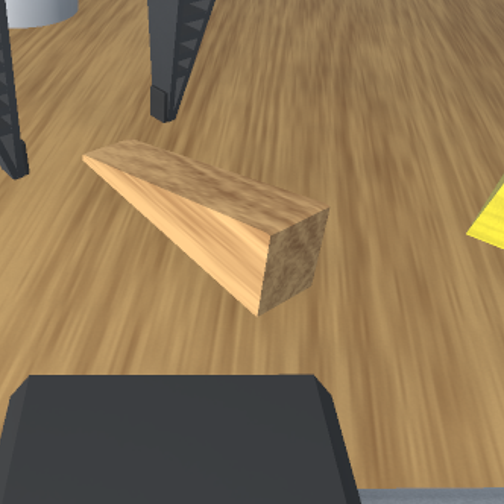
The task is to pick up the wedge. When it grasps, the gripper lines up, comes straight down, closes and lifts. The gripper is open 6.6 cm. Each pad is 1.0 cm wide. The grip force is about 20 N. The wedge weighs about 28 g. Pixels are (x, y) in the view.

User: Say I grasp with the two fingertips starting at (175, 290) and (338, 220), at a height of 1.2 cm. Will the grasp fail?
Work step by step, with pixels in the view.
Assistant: Way in: clear.
The fingers overlap it by 1.9 cm from their tips.
Width at the pads: 2.4 cm
Once gripped, the pads press on it head-on.
Weight: about 28 g
Center of mass: (209, 211), 2.7 cm horizontally from the middle of where it's gripped
The pads can hold that.
Answer: No
